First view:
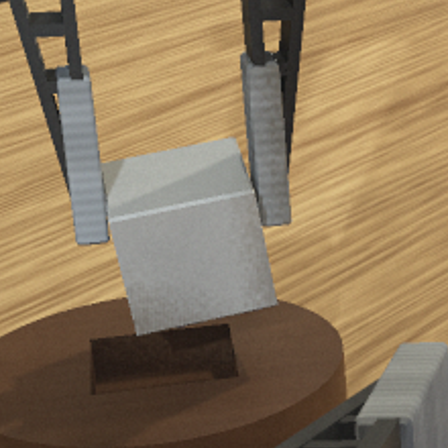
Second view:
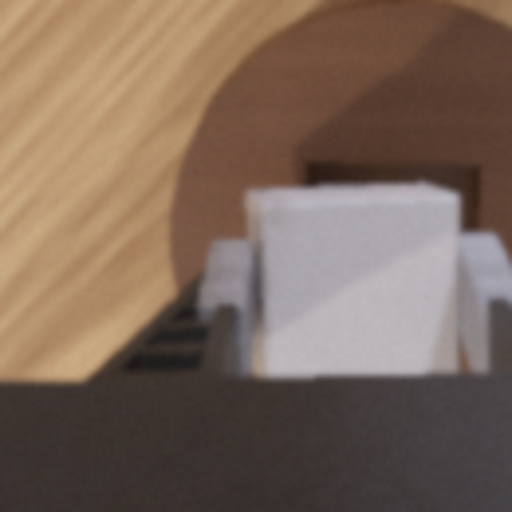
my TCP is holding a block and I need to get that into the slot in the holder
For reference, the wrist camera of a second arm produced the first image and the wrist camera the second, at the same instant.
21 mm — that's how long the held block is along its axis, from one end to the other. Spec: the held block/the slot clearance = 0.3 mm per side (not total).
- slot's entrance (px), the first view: (162, 357)
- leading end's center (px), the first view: (200, 291)
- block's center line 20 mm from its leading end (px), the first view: (174, 180)
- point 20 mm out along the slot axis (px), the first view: (147, 242)
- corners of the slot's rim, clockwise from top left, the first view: (90, 339), (228, 323), (239, 377), (90, 395)
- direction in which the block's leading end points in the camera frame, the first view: [0.08, 0.85, 0.52]
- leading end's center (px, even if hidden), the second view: (337, 275)
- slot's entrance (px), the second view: (390, 249)
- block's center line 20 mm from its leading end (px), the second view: (361, 297)
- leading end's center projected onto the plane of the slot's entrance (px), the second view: (334, 257)
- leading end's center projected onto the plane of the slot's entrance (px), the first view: (207, 349)

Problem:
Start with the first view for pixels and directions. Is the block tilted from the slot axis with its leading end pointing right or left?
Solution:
right

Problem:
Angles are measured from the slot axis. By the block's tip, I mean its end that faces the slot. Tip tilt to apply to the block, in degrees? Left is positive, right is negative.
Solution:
+5°

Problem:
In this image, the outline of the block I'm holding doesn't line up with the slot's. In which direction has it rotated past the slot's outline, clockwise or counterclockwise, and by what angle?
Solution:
Counterclockwise, 3°.

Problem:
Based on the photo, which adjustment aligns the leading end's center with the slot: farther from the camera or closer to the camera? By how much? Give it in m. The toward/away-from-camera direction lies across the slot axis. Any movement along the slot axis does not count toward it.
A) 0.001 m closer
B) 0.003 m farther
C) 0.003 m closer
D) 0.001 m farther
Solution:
A

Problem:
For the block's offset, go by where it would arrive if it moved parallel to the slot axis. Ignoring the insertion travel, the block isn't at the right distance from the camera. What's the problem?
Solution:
It's too far from the camera.

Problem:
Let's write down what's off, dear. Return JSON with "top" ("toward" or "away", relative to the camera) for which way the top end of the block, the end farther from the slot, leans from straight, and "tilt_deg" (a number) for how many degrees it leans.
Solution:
{"top": "toward", "tilt_deg": 6}

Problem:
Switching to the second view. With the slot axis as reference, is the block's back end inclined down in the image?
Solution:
no

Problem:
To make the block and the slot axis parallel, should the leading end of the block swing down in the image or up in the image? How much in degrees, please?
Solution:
up, 6°

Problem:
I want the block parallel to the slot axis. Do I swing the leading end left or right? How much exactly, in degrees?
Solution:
right, 5°

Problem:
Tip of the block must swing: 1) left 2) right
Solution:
2
